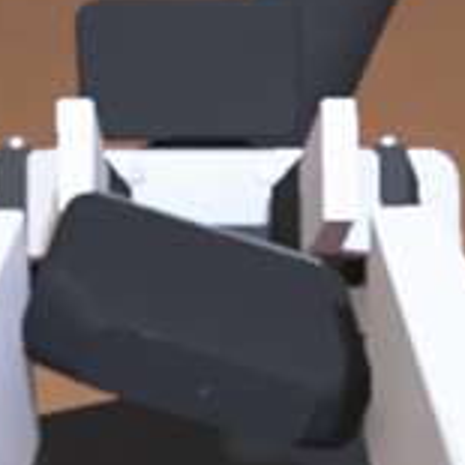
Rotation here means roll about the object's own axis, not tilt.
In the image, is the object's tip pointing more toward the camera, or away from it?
away
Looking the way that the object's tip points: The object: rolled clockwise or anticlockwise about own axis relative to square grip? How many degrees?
clockwise, 19°
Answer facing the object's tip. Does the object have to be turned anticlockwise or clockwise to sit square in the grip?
clockwise
